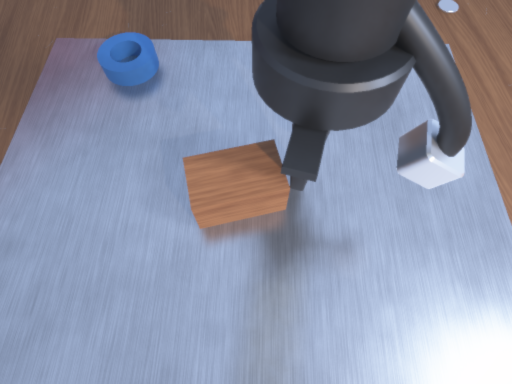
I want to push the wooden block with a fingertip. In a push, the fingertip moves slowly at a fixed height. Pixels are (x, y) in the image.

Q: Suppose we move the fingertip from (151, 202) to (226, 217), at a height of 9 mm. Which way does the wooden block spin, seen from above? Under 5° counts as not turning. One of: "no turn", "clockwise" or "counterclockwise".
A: counterclockwise
